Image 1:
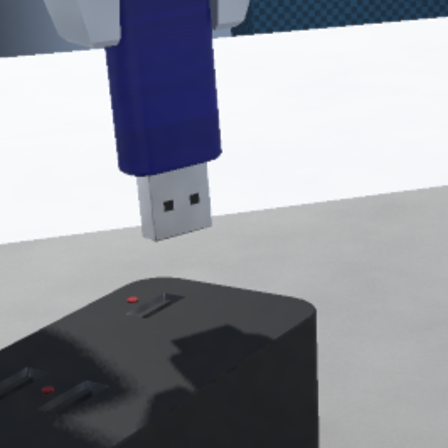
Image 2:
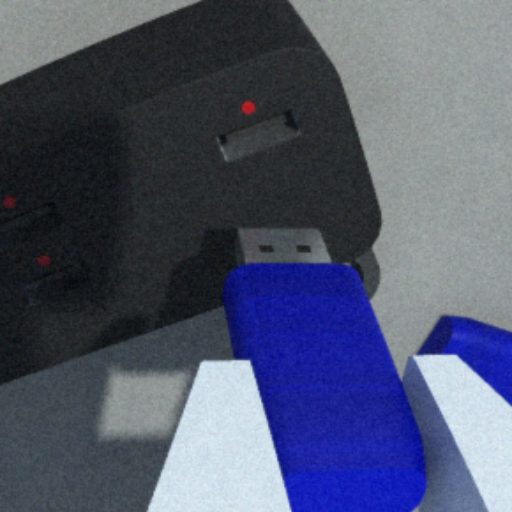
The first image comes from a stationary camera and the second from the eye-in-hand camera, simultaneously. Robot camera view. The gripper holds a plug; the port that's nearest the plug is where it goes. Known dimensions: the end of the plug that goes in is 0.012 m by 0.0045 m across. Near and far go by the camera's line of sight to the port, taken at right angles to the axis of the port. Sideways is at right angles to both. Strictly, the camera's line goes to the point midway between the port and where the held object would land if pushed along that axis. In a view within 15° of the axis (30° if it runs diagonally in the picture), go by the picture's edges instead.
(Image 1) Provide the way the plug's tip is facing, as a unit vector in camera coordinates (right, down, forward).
[0.09, 0.91, 0.41]
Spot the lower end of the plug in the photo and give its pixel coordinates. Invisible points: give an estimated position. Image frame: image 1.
(177, 231)
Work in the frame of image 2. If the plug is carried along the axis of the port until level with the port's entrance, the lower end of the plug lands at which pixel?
(257, 186)
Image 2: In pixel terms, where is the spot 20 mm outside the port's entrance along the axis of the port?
(285, 202)
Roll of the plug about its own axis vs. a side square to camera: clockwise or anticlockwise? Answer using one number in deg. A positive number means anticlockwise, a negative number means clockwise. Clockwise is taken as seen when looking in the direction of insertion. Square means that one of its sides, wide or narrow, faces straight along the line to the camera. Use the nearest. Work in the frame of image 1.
31
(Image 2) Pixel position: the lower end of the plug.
(276, 241)
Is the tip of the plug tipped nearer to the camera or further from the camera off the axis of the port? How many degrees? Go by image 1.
Nearer, 1°
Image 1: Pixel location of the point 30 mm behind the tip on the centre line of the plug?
(160, 56)
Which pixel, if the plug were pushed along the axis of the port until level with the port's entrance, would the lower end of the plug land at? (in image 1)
(183, 317)
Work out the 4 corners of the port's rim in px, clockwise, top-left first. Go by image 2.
(215, 136), (292, 108), (301, 135), (226, 163)
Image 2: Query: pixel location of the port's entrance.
(259, 135)
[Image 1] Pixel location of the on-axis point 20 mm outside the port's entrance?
(147, 199)
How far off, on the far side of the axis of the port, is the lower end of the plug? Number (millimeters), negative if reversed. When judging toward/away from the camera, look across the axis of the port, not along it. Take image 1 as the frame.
-7
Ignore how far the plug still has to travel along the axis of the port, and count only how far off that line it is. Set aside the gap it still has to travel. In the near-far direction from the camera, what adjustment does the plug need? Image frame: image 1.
Move it farther from the camera.
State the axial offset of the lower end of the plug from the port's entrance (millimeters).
16 mm
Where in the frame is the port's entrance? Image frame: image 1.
(155, 305)
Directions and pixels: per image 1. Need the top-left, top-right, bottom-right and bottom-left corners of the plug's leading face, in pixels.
(141, 237), (199, 221), (213, 226), (155, 242)
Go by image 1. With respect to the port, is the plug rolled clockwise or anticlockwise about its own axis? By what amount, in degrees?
Clockwise, 23°
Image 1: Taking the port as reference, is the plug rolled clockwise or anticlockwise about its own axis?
Clockwise
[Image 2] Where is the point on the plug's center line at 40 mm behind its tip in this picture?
(334, 435)
